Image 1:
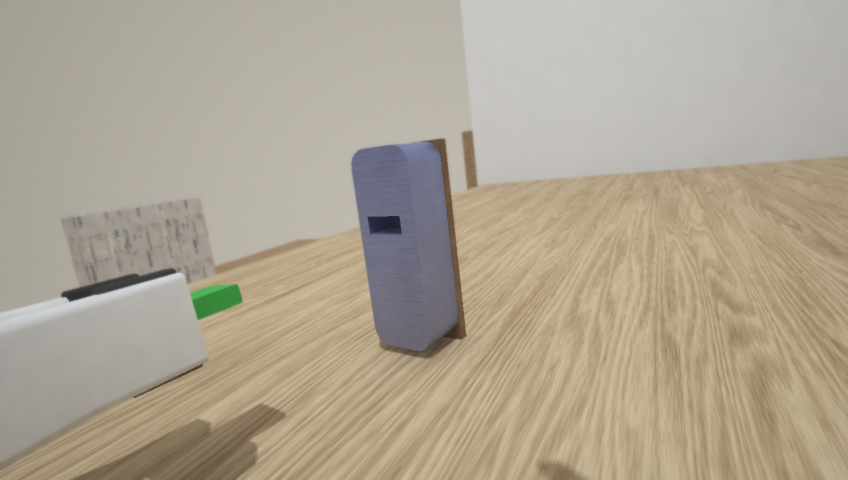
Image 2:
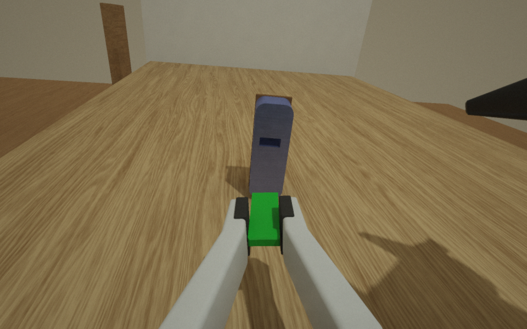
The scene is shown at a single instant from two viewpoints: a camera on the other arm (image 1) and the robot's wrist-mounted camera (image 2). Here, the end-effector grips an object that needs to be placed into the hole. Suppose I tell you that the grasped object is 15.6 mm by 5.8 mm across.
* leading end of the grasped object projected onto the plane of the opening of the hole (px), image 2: (263, 149)
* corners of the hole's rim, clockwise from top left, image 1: (367, 216), (399, 216), (401, 234), (370, 234)
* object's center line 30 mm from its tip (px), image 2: (264, 229)
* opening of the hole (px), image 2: (270, 142)

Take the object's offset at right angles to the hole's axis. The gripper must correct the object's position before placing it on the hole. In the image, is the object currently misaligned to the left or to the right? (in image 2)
To the left

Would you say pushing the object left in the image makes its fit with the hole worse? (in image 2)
Yes
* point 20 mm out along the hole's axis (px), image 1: (350, 235)
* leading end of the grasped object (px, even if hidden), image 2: (265, 195)

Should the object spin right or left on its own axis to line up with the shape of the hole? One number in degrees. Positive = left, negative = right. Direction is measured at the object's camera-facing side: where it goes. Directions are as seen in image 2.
-7.1

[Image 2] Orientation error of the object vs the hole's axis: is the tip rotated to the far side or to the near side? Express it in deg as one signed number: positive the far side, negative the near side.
-1.4

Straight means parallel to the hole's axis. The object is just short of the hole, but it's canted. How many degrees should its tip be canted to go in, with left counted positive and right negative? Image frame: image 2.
+2.4°

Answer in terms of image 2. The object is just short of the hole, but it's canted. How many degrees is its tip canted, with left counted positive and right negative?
-2.4°

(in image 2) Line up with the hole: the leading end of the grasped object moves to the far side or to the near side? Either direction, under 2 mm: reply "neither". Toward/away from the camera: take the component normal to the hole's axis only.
near side

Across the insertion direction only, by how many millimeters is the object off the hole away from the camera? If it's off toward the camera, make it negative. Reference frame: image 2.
+6.0 mm
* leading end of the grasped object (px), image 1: (228, 292)
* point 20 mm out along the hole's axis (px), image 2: (271, 152)
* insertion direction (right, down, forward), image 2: [-0.02, -0.46, 0.89]
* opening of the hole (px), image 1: (384, 225)
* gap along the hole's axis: 69.2 mm
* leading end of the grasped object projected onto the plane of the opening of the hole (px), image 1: (377, 241)
